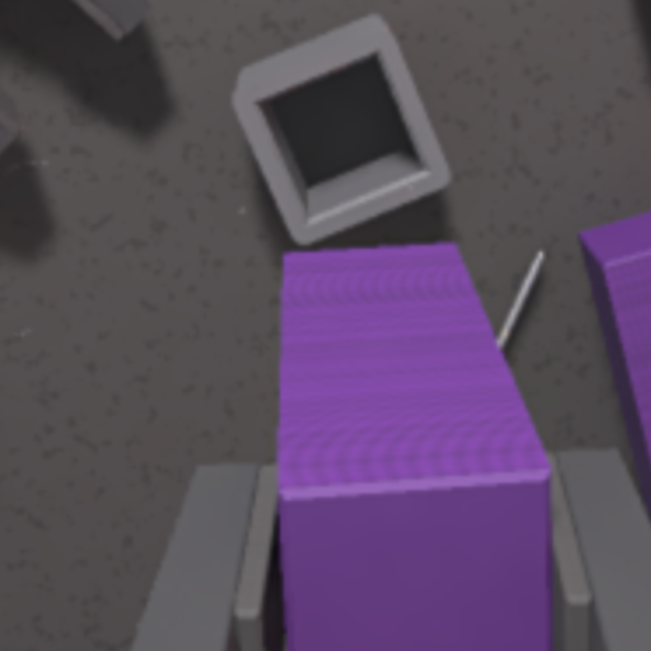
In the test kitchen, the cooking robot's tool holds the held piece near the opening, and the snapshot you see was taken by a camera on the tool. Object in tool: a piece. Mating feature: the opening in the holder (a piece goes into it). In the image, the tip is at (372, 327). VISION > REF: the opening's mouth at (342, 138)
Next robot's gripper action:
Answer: Twist the piece 20.1° anticlockwise, as seen from its back end. Move the piece 1.7 mm to the left and 14.2 mm toward the top of the picture. Then guide it straight in.
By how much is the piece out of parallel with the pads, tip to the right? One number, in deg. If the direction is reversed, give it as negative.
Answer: -4.1
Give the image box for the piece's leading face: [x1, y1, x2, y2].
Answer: [288, 246, 453, 407]
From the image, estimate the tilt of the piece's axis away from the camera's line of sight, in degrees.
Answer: 20.7°
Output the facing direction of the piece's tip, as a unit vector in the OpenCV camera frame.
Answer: [-0.09, -0.21, 0.97]
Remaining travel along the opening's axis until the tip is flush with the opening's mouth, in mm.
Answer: Can't tell exactly when looking along the axis: probably 67 to 94 mm. A look from the side would settle it.
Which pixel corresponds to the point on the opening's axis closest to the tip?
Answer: (360, 238)
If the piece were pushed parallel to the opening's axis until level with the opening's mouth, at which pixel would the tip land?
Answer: (351, 205)
